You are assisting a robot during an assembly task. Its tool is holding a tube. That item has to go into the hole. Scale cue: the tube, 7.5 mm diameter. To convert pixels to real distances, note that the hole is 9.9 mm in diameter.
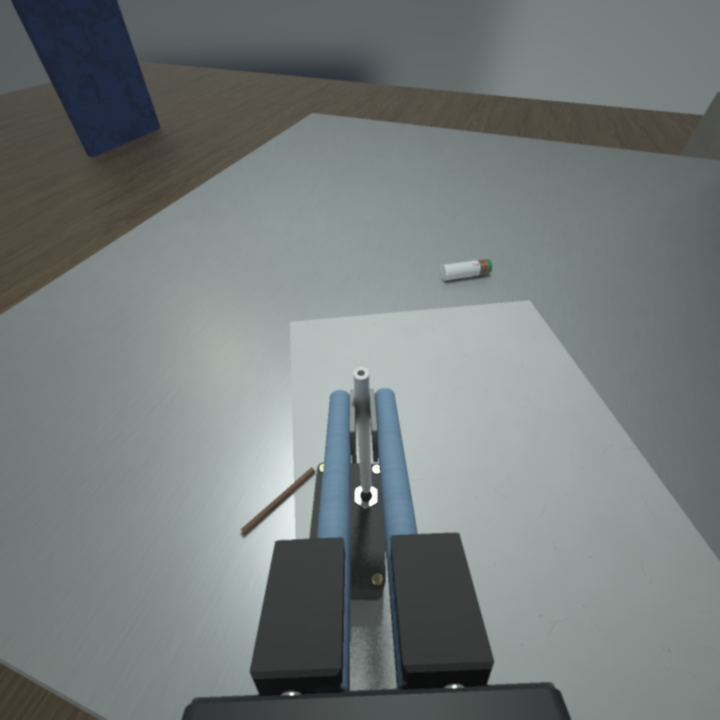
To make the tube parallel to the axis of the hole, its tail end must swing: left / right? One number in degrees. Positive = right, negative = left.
2
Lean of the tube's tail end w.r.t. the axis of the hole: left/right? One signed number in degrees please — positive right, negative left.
-2
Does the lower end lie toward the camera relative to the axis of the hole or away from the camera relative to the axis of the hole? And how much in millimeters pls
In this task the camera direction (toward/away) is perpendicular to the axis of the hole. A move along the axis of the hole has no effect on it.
Away, 1.6 mm
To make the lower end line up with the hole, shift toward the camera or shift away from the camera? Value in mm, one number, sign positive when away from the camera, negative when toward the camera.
-1.6
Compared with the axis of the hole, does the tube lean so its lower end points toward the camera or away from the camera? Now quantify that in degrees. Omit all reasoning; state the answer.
0°
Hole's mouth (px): (366, 495)
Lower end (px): (366, 487)
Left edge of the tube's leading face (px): (361, 487)
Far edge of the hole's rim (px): (366, 488)
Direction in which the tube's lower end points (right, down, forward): [0.03, 0.69, 0.73]
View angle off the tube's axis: 23°
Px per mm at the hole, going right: 1.4
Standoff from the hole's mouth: 10.1 mm
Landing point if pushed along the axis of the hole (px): (366, 493)
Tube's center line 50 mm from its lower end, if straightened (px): (368, 454)
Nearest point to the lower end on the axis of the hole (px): (366, 489)
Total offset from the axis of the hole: 1.6 mm
